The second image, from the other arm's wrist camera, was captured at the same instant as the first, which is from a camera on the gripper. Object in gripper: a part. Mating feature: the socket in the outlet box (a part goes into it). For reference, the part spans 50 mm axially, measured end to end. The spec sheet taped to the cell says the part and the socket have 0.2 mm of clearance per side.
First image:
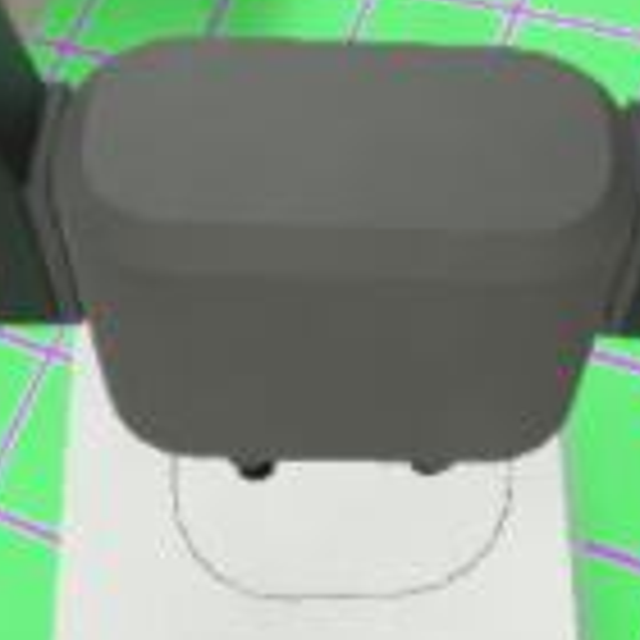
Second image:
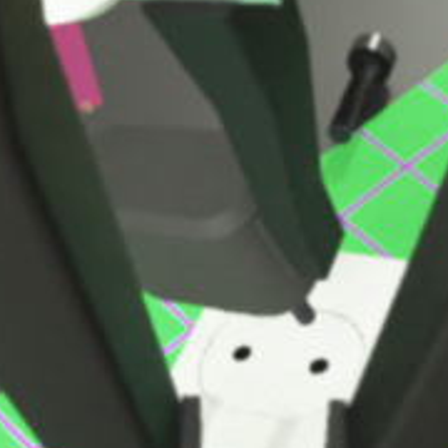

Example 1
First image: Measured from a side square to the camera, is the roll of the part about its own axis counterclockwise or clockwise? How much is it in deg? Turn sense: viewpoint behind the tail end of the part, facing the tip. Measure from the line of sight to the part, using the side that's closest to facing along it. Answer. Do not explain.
0°
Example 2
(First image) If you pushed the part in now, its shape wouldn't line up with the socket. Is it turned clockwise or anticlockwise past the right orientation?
It's turned clockwise past it.
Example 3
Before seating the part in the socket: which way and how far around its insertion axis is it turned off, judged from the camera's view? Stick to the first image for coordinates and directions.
clockwise 2°
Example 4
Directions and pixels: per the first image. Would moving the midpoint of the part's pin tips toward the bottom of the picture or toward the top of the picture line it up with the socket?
up
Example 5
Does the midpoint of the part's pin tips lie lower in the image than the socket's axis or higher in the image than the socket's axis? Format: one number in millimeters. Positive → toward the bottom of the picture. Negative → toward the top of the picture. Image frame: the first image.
+2.9
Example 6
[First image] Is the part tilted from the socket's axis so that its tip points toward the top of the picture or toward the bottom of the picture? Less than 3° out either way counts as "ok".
down
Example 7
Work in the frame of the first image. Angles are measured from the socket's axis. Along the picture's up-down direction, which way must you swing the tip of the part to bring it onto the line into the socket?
Upward
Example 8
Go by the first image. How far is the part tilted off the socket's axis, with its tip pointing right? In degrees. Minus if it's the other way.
-2
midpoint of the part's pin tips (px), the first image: x=341, y=454
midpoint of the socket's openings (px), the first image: x=342, y=458
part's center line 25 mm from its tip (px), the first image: x=345, y=321
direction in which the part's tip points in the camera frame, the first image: [-0.06, 0.59, 0.80]
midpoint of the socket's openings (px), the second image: x=279, y=359
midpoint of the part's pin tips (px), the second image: x=268, y=311
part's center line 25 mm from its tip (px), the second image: x=219, y=247
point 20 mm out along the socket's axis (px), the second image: x=254, y=299
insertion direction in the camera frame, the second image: [0.24, 0.51, 0.83]
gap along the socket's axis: 12.7 mm
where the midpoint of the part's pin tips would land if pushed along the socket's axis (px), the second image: x=284, y=349
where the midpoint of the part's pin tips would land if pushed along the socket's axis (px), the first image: x=344, y=484
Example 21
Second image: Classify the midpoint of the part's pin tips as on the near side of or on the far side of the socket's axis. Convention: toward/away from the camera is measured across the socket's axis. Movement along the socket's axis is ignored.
far side
